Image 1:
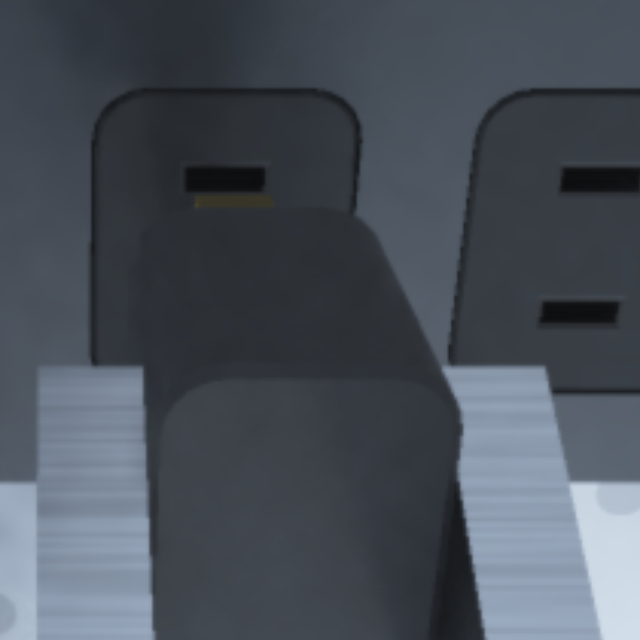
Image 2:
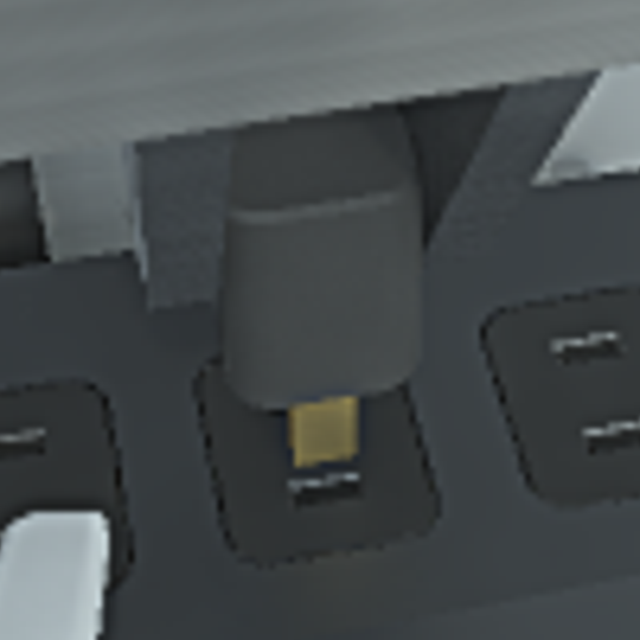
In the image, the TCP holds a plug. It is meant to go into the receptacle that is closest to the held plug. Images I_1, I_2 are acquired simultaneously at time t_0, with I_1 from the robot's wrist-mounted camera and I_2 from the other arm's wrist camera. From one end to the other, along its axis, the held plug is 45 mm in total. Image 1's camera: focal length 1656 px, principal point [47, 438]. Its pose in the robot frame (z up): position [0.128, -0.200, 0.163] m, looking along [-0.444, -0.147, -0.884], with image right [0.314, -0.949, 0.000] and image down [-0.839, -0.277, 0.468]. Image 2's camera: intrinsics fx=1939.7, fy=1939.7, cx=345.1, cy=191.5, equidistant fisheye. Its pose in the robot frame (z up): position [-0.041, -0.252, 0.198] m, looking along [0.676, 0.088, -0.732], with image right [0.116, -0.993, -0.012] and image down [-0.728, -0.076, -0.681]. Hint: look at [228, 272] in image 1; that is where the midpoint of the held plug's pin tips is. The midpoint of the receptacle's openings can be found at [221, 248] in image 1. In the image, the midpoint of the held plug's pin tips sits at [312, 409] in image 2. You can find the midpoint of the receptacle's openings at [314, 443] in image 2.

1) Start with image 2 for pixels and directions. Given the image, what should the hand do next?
It's lined up and straight, so guide it straight in.
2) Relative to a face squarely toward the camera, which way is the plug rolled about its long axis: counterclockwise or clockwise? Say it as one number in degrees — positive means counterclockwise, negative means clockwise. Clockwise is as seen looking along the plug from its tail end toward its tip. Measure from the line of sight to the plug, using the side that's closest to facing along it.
9
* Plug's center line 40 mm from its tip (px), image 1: [287, 505]
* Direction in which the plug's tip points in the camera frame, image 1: [0.00, -0.47, 0.88]
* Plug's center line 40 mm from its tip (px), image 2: [301, 150]
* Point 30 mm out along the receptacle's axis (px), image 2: [306, 265]
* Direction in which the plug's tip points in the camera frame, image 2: [0.01, 0.68, 0.73]
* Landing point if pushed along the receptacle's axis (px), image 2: [313, 442]
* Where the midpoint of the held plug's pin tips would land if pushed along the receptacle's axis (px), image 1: [221, 246]
